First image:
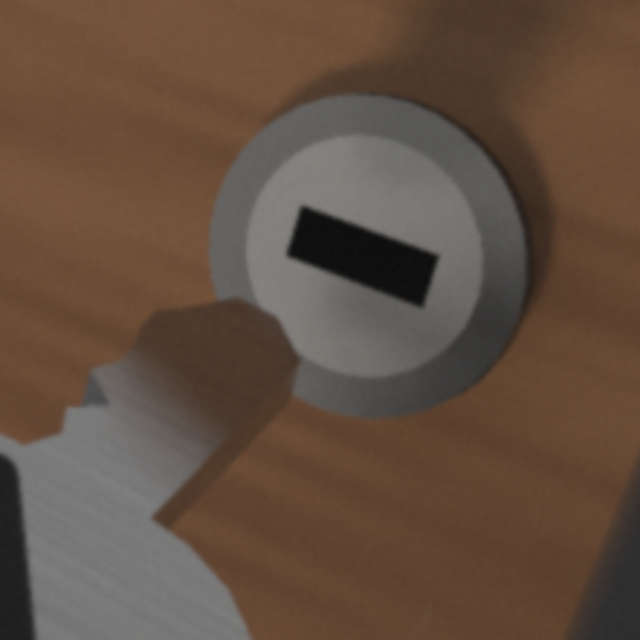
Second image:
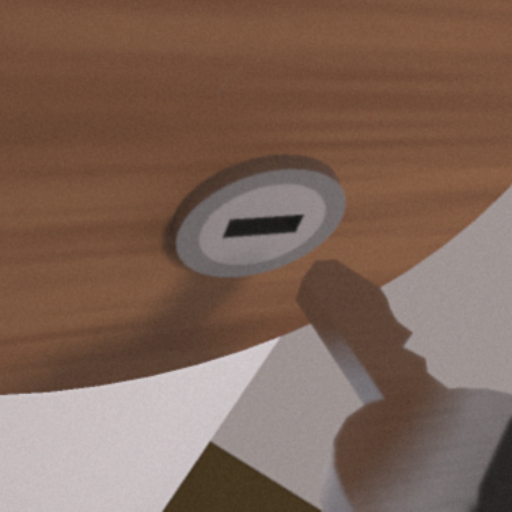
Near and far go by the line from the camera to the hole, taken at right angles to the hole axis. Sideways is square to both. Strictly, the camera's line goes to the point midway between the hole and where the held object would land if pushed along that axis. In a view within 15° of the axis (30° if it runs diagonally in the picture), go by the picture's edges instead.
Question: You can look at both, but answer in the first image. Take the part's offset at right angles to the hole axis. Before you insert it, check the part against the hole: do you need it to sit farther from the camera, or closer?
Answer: Closer
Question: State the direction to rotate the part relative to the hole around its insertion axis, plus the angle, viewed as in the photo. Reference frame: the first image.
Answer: counterclockwise, 5°
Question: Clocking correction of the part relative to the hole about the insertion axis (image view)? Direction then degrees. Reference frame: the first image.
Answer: CCW 5 deg
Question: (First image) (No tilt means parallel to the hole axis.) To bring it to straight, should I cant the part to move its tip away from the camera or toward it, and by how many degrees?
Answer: Tip away from the camera, 11°
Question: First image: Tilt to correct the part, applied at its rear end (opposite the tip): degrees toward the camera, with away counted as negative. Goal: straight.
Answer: 11°
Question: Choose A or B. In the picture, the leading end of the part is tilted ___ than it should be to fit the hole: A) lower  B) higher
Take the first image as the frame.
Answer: B
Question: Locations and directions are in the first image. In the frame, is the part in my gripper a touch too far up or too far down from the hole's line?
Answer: down
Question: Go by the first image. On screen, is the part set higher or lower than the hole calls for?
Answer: lower
